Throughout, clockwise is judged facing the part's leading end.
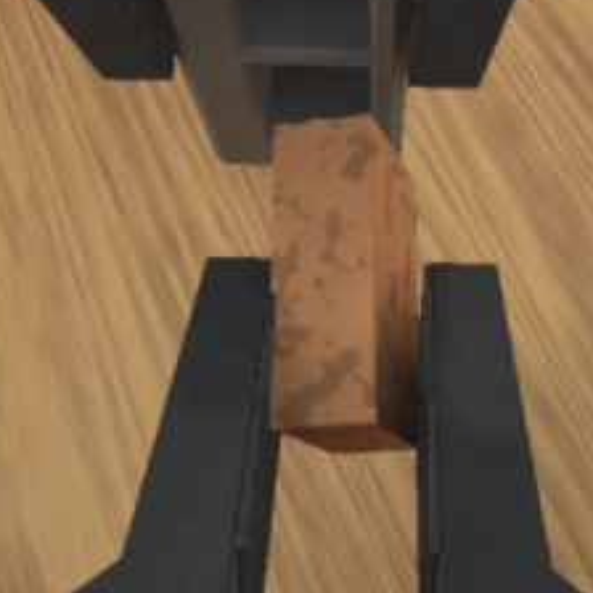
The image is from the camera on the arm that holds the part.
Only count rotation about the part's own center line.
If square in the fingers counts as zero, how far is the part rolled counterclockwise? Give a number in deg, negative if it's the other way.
-15
